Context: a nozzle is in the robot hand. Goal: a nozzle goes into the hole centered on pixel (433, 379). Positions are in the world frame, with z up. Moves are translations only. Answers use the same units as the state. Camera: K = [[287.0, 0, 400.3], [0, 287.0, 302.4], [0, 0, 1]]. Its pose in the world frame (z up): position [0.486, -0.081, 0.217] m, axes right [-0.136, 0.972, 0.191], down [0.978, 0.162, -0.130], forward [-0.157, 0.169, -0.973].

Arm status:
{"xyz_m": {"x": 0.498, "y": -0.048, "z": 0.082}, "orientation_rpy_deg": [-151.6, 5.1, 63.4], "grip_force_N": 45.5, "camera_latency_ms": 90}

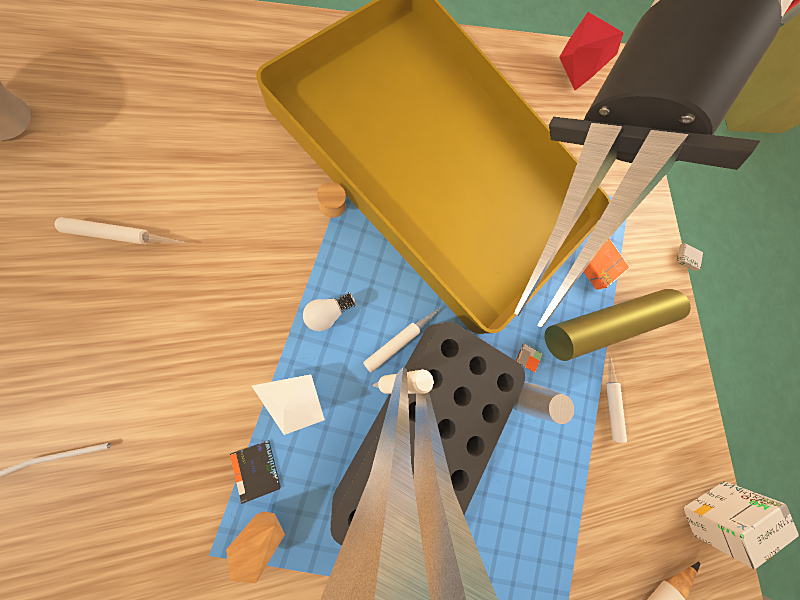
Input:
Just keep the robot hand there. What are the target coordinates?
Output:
{"x": 0.498, "y": -0.048, "z": 0.082}
